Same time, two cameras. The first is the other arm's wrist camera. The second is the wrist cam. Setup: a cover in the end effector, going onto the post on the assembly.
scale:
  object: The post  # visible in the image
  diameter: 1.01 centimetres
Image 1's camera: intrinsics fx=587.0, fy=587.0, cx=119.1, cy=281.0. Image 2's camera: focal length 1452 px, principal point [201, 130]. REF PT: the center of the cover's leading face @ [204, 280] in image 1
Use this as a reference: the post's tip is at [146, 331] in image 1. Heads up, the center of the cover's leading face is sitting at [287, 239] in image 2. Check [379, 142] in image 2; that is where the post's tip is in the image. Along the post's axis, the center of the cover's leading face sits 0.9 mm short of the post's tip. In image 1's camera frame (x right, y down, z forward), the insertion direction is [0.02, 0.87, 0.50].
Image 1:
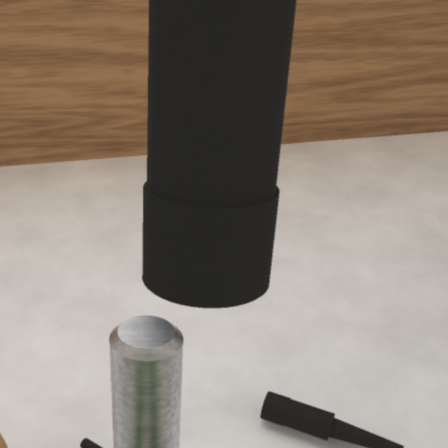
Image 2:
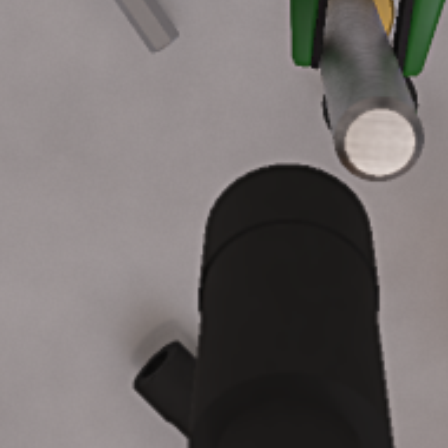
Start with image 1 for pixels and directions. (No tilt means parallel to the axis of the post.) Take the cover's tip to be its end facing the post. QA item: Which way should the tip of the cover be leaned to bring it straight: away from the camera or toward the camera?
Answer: The tip should be leaned 4.8° away from the camera.
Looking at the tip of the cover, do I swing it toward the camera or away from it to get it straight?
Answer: Away
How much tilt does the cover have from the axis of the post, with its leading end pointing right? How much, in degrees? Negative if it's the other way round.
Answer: -0.4
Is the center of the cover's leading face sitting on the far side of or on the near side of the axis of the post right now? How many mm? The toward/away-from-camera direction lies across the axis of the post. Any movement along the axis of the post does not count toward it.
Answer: 12.8 mm to the far side
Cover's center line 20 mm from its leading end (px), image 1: [212, 147]
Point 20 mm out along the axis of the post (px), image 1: [146, 191]
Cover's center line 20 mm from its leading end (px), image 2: [288, 327]
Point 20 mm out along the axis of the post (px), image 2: [397, 205]
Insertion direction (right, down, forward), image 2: [0.03, -0.30, 0.95]
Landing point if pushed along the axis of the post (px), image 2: [287, 236]
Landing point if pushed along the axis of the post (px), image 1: [204, 285]
